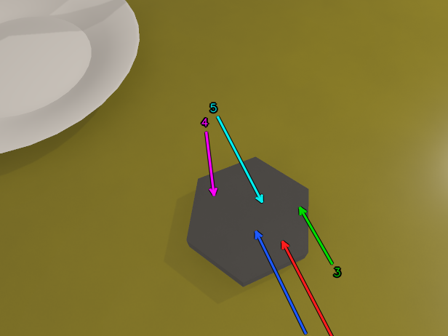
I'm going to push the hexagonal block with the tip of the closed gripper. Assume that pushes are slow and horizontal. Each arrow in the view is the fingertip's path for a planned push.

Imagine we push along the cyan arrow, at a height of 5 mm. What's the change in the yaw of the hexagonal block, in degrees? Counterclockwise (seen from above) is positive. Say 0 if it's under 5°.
-12

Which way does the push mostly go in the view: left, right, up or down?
down

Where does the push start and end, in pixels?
From (217, 117) to (261, 201)
